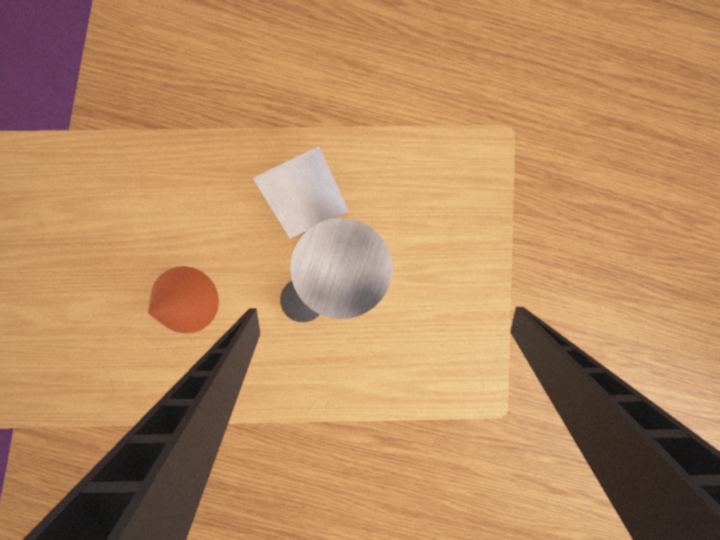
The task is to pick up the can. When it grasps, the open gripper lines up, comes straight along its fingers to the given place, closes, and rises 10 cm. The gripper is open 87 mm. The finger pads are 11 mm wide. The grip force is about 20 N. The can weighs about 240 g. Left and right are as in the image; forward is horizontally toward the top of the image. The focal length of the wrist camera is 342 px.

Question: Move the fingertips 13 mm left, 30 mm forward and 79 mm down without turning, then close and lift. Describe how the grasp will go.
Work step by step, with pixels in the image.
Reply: Open fingertips: [273, 234] and [428, 234]
Their height above the table: 117 mm
Way in: clear.
The fingers overlap it by 20 mm from their tips.
Width at the pads: 51 mm
Once gripped, the pads press on it about 10° from head-on.
Weight: about 240 g
Center of mass: [345, 260]
The pads can hold that.
Answer: It's held firmly, and lifts cleanly.
